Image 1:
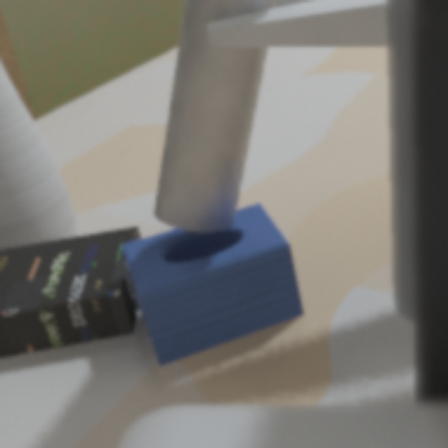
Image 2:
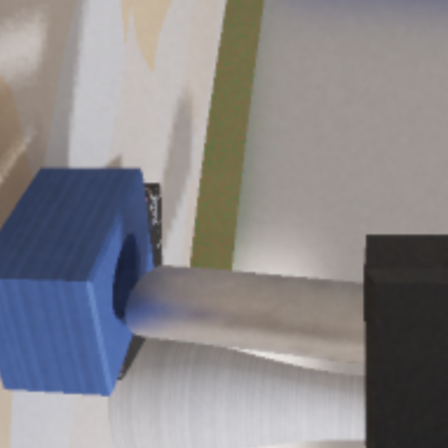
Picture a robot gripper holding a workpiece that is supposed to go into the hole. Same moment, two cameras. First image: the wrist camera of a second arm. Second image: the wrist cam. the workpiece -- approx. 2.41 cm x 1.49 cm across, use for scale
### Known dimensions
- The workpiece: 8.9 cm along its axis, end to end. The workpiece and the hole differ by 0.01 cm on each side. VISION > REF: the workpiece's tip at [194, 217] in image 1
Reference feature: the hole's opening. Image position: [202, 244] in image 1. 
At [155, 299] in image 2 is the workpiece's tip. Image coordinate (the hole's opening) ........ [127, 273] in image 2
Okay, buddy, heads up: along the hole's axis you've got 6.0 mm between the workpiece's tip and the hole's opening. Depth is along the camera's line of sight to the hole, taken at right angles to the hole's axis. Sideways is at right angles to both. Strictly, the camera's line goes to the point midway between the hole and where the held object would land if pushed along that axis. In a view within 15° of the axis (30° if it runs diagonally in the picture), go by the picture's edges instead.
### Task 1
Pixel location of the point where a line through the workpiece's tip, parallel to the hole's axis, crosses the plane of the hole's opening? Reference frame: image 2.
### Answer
[130, 298]
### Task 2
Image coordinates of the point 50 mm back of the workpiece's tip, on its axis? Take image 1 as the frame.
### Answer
[219, 71]
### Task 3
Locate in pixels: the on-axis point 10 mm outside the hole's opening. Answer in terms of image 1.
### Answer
[195, 215]
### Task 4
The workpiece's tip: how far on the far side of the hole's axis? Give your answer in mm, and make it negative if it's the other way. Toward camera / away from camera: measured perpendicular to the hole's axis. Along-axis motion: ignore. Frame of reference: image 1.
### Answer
7.0
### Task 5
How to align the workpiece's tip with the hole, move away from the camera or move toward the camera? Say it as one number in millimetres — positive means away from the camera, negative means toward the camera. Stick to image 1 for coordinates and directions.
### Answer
-7.0
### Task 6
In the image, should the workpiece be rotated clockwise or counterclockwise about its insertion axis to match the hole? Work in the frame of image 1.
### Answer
counterclockwise
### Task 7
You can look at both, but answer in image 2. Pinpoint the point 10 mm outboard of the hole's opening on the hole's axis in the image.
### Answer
[169, 275]
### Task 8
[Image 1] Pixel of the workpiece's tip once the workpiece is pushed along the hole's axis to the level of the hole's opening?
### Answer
[198, 234]
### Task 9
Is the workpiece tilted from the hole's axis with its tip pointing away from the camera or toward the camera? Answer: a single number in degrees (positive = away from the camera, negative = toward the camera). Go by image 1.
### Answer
9
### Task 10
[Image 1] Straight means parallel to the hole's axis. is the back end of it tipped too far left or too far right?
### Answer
right
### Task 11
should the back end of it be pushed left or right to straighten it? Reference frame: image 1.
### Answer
left
